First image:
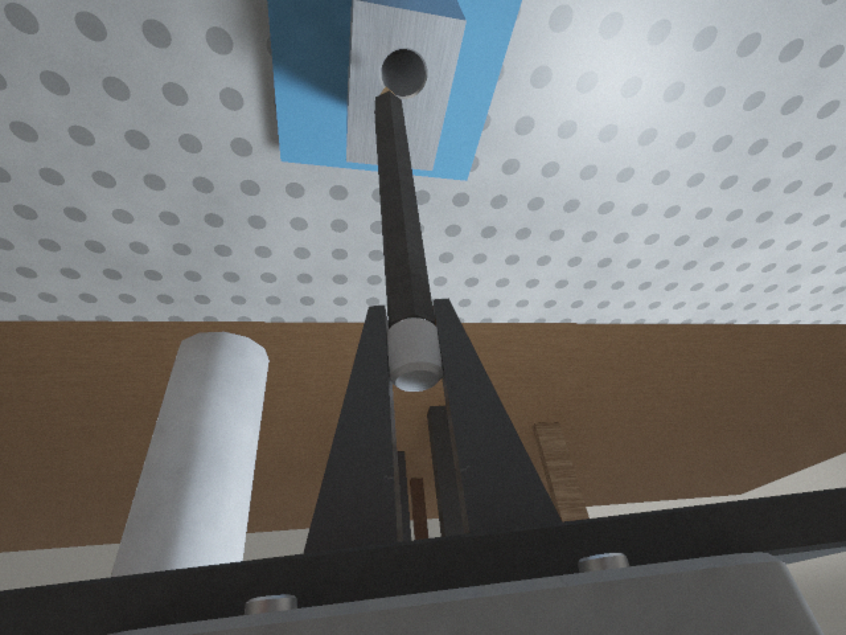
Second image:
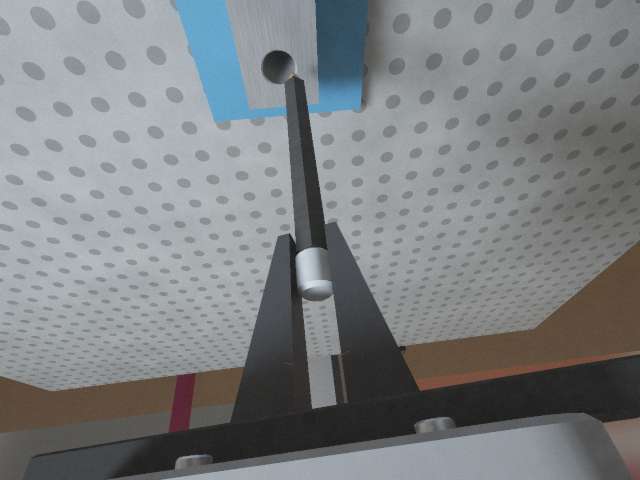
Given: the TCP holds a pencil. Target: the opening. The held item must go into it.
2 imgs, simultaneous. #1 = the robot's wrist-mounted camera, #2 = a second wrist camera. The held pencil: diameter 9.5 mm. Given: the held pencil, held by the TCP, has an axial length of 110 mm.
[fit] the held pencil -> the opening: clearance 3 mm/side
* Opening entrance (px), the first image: (403, 74)
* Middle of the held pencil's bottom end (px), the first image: (385, 88)
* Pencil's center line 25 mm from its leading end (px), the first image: (390, 127)
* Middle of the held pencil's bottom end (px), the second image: (293, 73)
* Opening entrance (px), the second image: (279, 68)
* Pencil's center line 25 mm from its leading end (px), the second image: (296, 102)
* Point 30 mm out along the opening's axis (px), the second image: (280, 102)
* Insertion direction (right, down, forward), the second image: [-0.10, -0.79, 0.61]
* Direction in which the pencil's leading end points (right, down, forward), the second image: [-0.10, -0.79, 0.61]
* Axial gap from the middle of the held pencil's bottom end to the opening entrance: 9 mm
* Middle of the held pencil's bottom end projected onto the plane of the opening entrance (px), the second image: (292, 64)
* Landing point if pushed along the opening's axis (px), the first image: (384, 76)

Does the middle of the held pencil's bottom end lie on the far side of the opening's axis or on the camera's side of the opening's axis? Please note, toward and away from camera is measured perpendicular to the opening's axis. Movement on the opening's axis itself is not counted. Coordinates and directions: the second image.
Camera's side

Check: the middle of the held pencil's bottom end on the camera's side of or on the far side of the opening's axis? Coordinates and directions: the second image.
Camera's side

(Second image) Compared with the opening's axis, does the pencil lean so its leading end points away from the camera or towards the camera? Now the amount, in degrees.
0°

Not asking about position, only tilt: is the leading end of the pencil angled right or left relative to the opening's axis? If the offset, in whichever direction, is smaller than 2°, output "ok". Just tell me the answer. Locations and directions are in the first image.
ok
